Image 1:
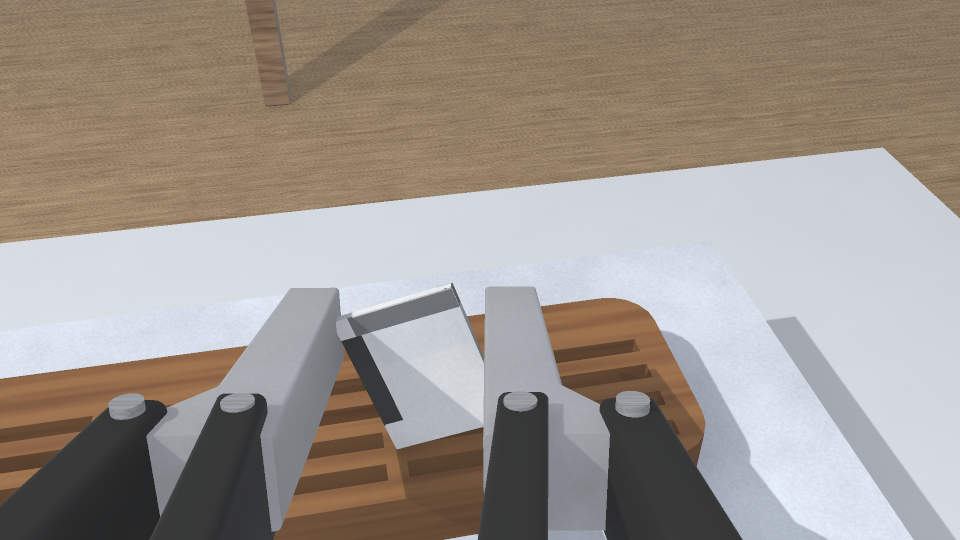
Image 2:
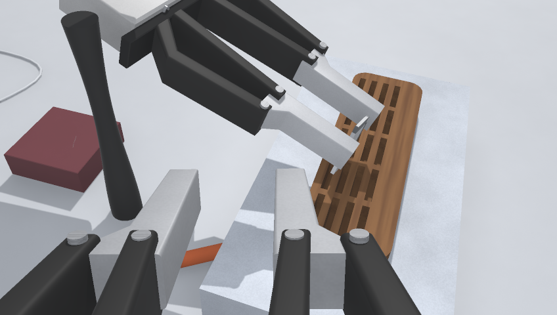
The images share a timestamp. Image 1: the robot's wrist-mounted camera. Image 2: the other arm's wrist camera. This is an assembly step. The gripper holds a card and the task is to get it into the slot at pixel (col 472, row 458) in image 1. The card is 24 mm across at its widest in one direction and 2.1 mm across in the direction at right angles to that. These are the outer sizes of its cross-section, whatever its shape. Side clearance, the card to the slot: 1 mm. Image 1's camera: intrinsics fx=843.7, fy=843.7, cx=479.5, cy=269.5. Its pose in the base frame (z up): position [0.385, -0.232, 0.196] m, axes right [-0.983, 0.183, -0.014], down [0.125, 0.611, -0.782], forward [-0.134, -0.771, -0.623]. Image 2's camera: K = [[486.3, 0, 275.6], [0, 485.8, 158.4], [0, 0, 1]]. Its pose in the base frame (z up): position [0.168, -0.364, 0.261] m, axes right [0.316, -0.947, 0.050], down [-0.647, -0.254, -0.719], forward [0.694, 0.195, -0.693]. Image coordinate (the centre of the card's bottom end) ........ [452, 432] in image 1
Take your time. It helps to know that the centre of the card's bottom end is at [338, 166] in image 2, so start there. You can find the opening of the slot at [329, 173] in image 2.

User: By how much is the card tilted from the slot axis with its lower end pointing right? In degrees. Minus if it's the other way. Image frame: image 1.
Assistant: 18
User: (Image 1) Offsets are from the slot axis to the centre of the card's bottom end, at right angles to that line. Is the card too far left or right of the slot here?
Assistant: left
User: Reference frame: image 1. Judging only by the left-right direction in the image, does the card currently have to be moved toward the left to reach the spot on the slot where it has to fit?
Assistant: No
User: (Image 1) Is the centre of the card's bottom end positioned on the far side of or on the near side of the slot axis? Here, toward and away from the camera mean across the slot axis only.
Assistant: far side
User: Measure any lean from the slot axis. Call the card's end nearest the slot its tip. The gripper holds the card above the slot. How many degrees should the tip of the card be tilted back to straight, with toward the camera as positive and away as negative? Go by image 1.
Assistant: -12°
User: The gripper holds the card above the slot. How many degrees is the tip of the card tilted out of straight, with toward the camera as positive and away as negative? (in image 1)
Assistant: +12°
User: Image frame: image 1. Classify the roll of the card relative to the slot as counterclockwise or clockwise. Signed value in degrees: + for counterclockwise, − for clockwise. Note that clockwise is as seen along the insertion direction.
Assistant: -11
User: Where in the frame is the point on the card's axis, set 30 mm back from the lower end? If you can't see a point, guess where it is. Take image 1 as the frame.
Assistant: [395, 311]
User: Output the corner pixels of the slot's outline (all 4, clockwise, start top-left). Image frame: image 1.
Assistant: [407, 460], [532, 441], [537, 456], [409, 477]
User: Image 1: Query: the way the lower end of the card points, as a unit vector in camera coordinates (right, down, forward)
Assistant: [0.34, 0.83, 0.43]
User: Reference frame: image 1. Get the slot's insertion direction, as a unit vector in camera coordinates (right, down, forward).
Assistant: [0.01, 0.78, 0.62]
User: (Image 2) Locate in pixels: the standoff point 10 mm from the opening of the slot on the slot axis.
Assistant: [331, 161]
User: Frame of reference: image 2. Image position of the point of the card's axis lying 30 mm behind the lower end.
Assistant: [361, 123]
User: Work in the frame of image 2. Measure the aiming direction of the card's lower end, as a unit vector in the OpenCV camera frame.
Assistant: [-0.36, 0.79, 0.49]
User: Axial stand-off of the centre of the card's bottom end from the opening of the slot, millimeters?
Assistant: 4.2 mm
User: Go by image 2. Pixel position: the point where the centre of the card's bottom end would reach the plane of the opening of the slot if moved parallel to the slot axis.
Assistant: [337, 171]
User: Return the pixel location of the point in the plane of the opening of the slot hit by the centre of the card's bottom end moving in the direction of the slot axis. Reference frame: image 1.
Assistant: [453, 445]
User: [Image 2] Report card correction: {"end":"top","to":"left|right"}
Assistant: {"end":"top","to":"left"}
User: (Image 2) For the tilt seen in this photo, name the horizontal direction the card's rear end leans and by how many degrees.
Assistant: Right, 15°
